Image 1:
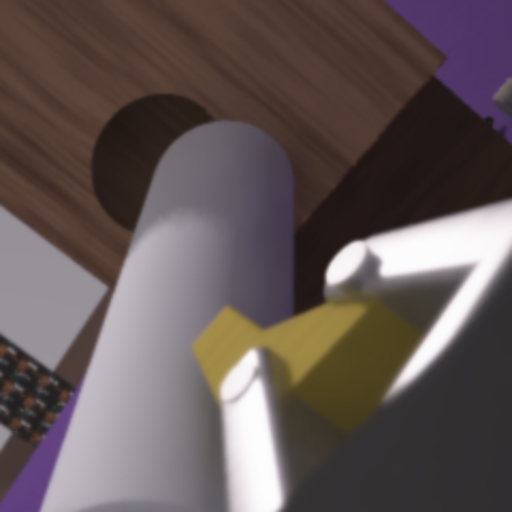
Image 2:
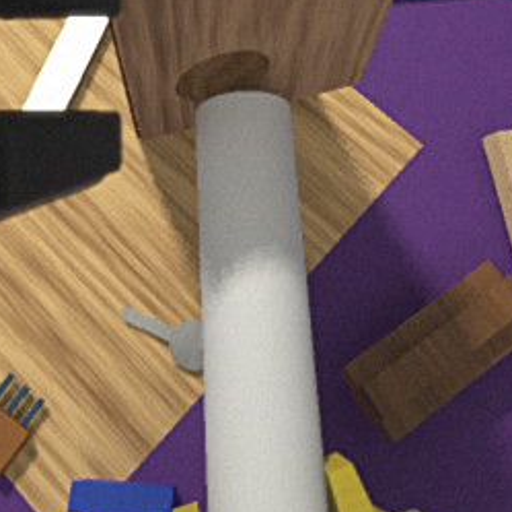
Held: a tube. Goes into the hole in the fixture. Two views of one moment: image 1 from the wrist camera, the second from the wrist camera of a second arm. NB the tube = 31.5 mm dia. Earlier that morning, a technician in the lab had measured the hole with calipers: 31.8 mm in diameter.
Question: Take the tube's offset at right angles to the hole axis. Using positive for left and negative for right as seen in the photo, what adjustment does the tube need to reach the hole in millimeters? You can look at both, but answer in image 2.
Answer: +2.5 mm
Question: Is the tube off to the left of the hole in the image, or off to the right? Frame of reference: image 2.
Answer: It's off to the right.
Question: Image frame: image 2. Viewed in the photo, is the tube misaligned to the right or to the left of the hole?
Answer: Right
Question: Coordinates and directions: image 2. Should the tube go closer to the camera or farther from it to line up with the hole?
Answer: Closer
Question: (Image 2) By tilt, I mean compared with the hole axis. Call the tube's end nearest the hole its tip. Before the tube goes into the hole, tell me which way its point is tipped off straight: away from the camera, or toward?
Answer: Away
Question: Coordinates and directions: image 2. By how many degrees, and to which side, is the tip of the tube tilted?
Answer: 13° to the right
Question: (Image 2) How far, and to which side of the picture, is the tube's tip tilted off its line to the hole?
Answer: 13° to the right
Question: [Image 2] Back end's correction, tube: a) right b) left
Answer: a
